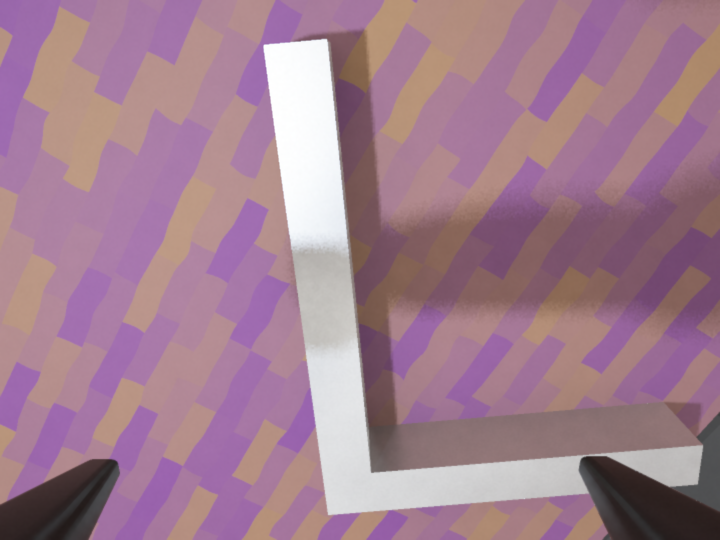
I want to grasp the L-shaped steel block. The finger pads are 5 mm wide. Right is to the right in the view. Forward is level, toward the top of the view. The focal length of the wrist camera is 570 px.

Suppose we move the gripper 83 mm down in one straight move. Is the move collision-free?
Yes.

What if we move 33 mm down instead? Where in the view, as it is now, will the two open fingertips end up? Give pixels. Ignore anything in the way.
[171, 377] and [528, 375]

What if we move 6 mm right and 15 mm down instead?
[176, 421] and [582, 419]
